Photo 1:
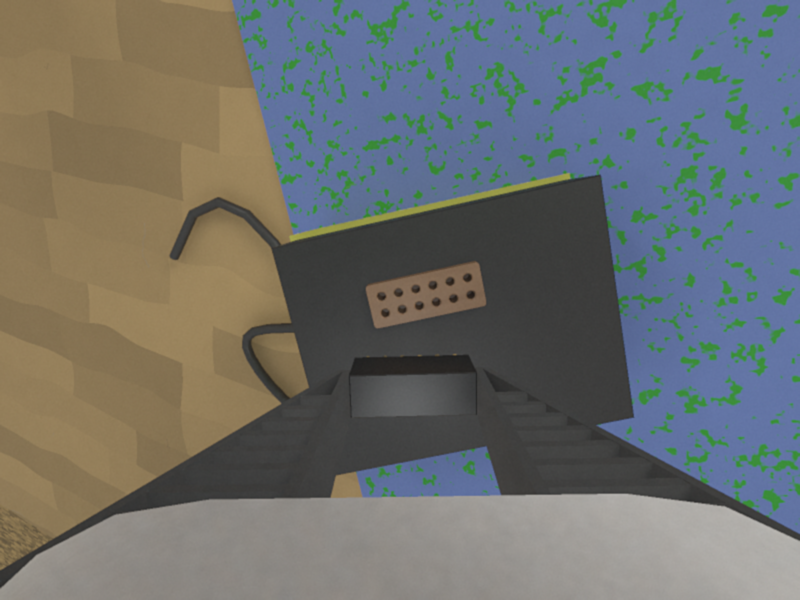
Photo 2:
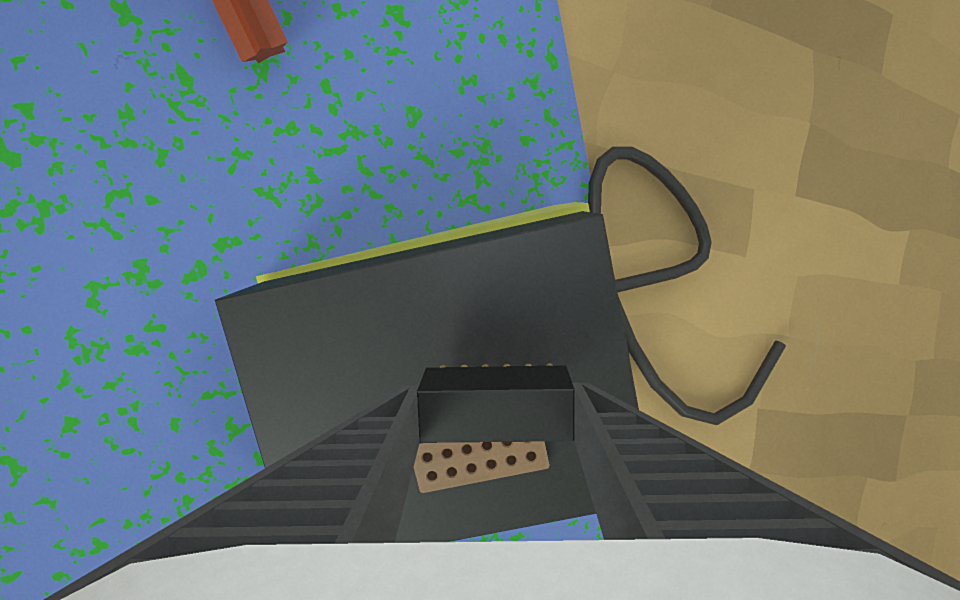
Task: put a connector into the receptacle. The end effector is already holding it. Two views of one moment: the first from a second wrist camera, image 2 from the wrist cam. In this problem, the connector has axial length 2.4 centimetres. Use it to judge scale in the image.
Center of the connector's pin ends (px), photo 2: (496, 378)
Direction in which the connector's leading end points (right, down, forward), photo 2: [0.03, -0.20, 0.98]
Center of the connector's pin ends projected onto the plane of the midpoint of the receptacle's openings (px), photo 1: (411, 364)
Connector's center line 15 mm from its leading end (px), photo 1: (412, 383)
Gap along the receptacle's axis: 1.6 mm
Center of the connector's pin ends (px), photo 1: (411, 366)

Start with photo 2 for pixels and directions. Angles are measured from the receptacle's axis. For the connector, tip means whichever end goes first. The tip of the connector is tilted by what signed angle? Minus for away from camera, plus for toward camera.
+2°

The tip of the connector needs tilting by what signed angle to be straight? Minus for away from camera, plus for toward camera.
-2°

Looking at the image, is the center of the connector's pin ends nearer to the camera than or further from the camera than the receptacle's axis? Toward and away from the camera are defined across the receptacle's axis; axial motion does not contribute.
Nearer

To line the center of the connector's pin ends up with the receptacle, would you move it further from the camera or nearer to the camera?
Further
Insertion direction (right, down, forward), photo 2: [0.02, -0.17, 0.98]
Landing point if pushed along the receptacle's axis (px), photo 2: (496, 376)
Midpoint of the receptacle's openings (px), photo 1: (426, 295)
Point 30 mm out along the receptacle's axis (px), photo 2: (476, 522)

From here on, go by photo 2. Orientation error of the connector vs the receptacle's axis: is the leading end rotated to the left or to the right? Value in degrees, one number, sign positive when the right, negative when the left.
+1

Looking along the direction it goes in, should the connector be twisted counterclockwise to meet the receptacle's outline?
Yes.

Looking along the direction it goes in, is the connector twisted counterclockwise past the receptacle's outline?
No.
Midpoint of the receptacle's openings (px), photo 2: (479, 457)
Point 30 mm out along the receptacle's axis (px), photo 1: (431, 320)

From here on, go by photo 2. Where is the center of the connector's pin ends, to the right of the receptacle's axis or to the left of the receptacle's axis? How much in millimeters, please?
3.8 mm right

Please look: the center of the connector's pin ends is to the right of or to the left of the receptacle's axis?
Right

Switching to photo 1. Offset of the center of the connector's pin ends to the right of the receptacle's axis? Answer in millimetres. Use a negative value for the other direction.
-4.2

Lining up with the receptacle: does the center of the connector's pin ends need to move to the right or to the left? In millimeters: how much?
4.2 mm right
